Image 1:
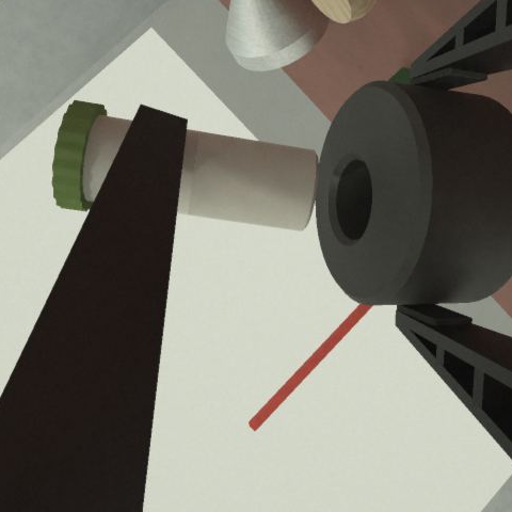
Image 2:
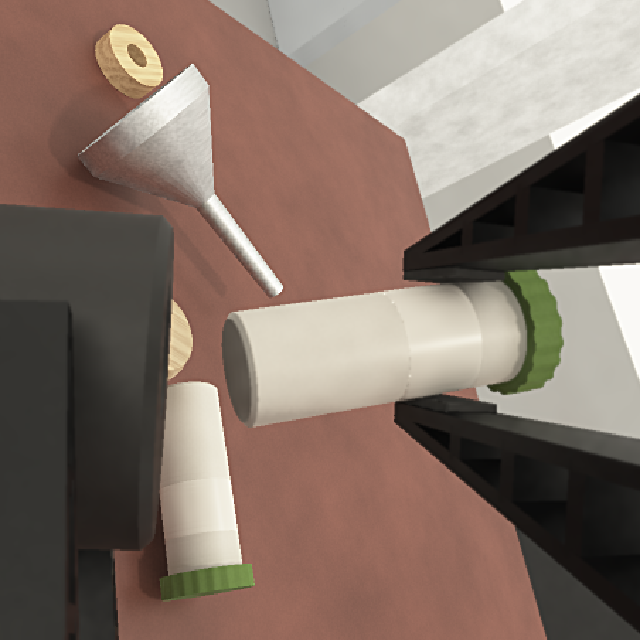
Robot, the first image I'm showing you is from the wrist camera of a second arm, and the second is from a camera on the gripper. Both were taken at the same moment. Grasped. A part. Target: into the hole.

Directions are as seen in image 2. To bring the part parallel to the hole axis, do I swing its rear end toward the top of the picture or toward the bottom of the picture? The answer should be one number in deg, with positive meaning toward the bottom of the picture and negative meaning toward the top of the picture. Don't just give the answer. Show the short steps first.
Leading end at (235, 370)
50 mm back along its center line: (444, 337)
If it were straight, that would be at (464, 383)
The difference has a component of 45.0 px toward the top of the picture
At about 4.47 px/mm, that's 45.0 / 4.47 = 10.1 mm
Its rear end leans asin(10.1 / 50) = 12° that way, so its leading end points toward the bottom of the picture
=> 12
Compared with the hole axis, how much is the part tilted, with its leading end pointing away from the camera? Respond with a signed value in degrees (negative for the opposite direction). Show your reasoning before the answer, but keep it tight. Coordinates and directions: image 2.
If it were straight, the part would be seen about 94° from end-on
It's seen about 104° from end-on
Its rear end leans 104 - 94 = 10° further from the camera, so its leading end points nearer to the camera
=> -10
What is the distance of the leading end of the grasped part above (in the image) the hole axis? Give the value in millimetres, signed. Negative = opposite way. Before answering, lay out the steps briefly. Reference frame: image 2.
Leading end at (235, 370), hole at (166, 348)
Gap along the axis ≈ 14.9 mm
Pushed straight in, it lands at (165, 366)
Its miss has a component of 18.2 px toward the bottom of the picture
Scale that way ≈ 4.78 px/mm
Offset = 18.2 / 4.78 = 3.8 mm
=> -3.8
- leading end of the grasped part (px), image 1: (310, 191)
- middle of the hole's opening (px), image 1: (348, 199)
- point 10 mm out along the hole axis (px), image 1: (319, 197)
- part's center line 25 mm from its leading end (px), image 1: (227, 178)
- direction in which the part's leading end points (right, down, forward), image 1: [0.98, 0.15, 0.13]
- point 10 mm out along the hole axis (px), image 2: (213, 351)
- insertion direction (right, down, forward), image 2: [-0.99, -0.06, -0.09]
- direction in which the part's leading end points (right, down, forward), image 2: [-0.95, 0.13, -0.27]
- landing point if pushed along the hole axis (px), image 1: (354, 193)
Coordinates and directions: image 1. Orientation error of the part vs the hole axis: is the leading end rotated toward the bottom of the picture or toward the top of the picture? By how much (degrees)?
5° down
